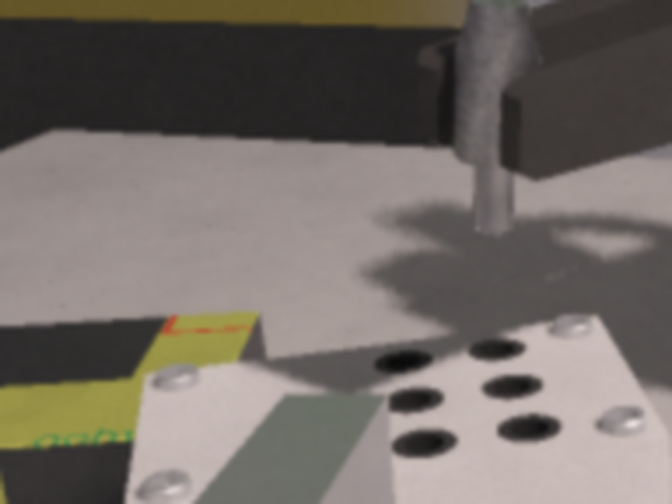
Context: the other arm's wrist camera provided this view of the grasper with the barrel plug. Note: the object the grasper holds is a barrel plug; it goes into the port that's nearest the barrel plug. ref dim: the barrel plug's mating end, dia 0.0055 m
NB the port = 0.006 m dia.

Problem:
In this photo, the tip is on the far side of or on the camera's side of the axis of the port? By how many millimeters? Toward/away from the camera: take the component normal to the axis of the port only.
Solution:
3.0 mm to the camera's side

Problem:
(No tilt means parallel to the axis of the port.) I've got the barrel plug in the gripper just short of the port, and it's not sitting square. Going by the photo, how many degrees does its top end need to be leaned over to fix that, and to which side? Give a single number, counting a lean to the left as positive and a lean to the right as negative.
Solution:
6°

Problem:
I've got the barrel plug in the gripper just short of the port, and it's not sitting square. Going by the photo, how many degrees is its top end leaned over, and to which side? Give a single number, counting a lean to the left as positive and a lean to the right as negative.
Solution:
-6°

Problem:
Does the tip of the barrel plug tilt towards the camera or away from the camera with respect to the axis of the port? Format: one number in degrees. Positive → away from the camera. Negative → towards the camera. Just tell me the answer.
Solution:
6

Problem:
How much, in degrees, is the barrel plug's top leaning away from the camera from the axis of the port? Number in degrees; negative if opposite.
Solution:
-6

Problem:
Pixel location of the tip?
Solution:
(492, 230)

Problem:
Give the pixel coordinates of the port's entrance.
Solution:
(529, 428)

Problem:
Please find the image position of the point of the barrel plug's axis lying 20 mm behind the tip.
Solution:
(496, 89)

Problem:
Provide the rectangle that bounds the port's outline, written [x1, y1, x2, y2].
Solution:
[509, 419, 549, 437]

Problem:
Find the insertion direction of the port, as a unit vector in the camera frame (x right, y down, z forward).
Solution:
[0.03, 0.90, 0.44]

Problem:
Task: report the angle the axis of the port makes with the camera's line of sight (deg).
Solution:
64

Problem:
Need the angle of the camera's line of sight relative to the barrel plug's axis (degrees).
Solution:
66

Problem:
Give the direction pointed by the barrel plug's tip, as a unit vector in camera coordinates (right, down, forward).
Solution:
[-0.09, 0.85, 0.52]

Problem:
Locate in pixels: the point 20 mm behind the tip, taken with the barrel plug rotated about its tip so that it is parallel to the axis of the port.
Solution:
(479, 84)

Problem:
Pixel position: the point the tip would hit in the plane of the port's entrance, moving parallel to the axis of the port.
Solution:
(511, 438)
